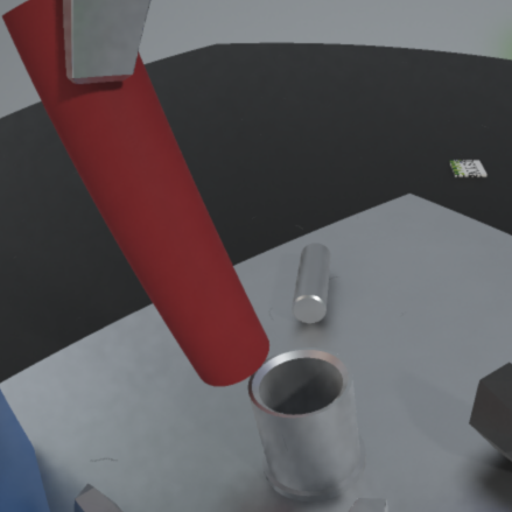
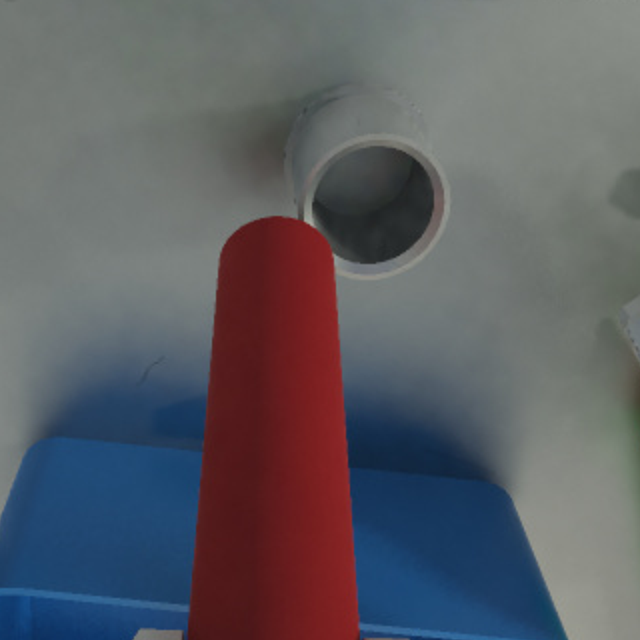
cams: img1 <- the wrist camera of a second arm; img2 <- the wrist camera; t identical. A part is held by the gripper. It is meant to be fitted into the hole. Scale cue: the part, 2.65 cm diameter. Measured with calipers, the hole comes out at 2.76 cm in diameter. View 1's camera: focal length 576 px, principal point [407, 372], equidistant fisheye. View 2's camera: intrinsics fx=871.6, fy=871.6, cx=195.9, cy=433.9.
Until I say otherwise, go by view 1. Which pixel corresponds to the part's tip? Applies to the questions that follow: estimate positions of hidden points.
[232, 355]
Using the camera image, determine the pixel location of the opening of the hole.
[299, 380]
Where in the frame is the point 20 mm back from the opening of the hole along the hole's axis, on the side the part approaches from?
[291, 329]
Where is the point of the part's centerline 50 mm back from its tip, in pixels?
[167, 236]
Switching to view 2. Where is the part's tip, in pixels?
[276, 266]
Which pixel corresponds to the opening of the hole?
[373, 210]
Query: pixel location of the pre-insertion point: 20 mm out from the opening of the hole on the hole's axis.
[384, 243]
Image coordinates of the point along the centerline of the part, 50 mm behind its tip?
[274, 420]
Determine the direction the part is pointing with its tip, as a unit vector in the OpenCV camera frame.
[0.07, -0.72, 0.69]
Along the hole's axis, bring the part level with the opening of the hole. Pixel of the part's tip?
[275, 258]
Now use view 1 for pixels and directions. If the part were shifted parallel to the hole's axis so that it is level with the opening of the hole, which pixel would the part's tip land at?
[235, 365]
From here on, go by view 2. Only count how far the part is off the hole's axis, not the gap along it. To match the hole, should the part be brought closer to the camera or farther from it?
Closer
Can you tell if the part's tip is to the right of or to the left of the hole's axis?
left
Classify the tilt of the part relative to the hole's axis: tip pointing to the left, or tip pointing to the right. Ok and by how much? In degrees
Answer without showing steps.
right, 4°
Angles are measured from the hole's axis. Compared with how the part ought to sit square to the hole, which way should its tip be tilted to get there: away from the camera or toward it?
Away from the camera
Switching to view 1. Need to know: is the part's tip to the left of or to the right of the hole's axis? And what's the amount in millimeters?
left, 20 mm
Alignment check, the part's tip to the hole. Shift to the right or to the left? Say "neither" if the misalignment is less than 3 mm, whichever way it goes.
right
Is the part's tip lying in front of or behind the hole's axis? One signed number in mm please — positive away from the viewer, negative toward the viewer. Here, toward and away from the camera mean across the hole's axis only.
15
